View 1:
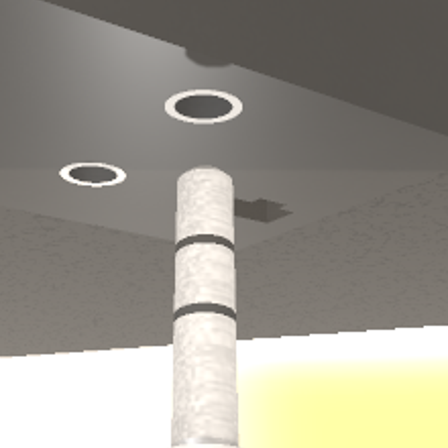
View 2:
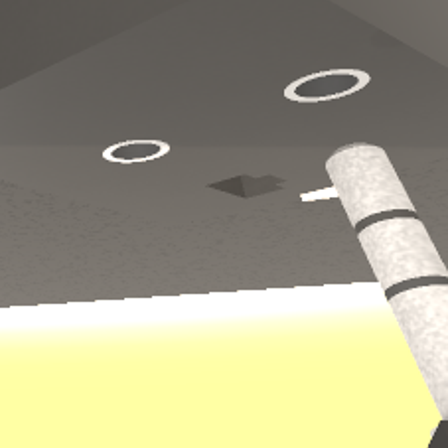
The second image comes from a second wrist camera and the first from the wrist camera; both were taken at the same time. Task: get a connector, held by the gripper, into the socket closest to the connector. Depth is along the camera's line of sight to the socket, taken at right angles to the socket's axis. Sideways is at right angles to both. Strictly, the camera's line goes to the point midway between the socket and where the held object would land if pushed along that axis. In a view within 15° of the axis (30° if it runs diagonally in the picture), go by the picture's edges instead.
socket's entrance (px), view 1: [203, 106]
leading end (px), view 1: [204, 176]
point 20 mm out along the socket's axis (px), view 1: [202, 273]
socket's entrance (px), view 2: [326, 85]
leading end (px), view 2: [351, 152]
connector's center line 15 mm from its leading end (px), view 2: [411, 274]
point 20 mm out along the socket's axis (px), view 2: [380, 247]
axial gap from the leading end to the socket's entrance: 8.8 mm
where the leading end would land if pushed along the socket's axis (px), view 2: [328, 85]
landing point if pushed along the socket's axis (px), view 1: [205, 106]

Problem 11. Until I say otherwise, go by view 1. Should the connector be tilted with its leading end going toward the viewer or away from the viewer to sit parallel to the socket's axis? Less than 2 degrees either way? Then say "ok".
toward

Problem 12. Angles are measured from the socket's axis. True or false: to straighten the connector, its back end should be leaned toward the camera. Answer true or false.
false

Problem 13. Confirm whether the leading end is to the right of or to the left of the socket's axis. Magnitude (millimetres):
0.2 mm right

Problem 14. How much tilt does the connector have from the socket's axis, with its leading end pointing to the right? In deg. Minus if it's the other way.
0
